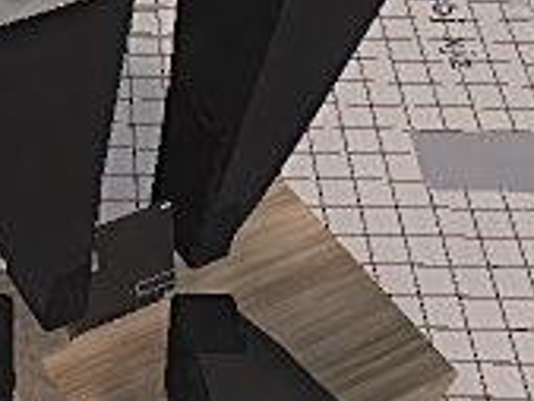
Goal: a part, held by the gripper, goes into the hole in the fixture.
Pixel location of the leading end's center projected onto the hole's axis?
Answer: (116, 298)
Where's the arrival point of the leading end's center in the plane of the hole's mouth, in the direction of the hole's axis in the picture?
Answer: (124, 315)
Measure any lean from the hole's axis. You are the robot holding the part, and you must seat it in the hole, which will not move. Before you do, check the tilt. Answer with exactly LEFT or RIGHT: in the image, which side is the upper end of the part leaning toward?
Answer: LEFT
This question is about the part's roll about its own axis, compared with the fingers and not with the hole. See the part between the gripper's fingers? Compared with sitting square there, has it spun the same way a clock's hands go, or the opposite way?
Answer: It has spun the same way as a clock's hands, by 9°.
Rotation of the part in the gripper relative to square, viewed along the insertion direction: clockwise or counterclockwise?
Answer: Clockwise
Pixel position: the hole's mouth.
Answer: (115, 310)
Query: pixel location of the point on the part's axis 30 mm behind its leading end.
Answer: (116, 228)
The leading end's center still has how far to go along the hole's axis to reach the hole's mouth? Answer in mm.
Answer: 4.5 mm
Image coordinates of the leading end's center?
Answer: (125, 304)
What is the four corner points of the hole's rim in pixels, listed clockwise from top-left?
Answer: (62, 324), (157, 283), (166, 296), (71, 337)
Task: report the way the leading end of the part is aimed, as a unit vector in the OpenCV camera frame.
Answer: [0.13, 0.49, 0.86]
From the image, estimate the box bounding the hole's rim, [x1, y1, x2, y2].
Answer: [62, 283, 166, 337]
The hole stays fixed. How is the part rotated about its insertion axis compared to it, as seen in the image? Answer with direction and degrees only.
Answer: clockwise 9 degrees
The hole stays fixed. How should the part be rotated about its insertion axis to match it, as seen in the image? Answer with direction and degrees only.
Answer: counterclockwise 9 degrees
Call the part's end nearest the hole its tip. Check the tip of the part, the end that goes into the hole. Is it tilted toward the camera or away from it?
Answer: Away from it
